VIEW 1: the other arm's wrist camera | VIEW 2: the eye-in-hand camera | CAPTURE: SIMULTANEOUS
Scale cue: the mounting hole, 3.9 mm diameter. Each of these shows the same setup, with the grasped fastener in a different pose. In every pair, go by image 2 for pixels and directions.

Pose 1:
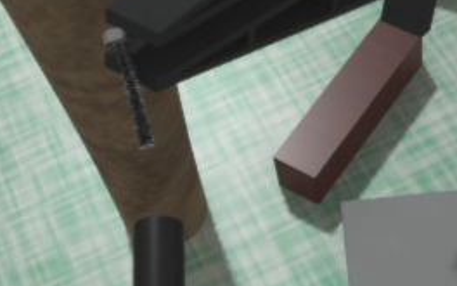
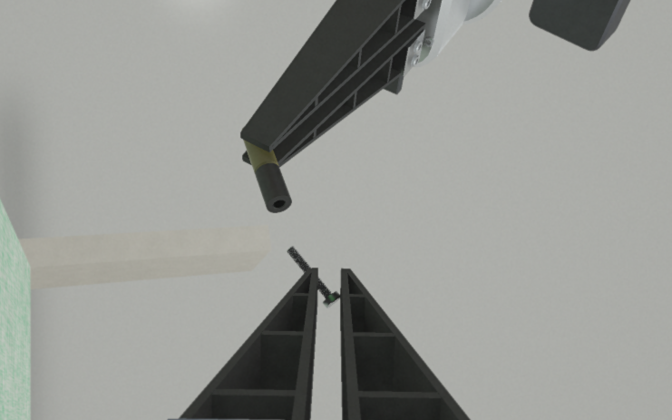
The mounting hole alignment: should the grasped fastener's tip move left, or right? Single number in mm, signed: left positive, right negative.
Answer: -2
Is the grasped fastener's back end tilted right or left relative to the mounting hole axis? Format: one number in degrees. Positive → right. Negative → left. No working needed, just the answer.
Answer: 19
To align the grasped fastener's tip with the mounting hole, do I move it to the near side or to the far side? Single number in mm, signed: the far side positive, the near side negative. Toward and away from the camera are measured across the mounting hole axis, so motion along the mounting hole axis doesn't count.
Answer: -2
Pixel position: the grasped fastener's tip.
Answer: (289, 248)
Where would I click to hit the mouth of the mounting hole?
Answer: (279, 204)
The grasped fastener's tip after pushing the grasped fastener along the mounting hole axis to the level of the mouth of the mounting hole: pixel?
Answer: (275, 208)
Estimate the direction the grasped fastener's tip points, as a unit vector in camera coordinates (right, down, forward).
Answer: [-0.64, -0.73, 0.24]

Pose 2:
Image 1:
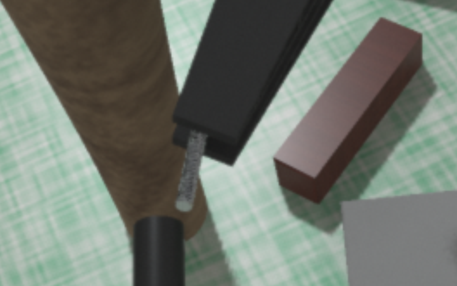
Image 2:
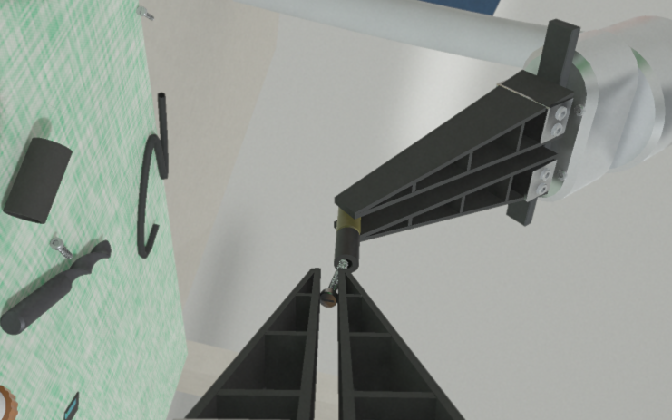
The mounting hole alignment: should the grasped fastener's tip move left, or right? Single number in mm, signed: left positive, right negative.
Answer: -1
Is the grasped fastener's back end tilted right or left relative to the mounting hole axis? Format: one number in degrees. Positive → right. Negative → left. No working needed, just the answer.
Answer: -11
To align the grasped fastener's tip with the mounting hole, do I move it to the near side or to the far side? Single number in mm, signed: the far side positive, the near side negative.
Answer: 4
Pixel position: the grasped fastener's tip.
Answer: (343, 263)
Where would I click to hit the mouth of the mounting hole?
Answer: (346, 264)
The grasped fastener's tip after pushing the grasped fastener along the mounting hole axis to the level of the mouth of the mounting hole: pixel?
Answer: (344, 254)
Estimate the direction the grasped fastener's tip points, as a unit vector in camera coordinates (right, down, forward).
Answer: [0.22, -0.39, 0.89]
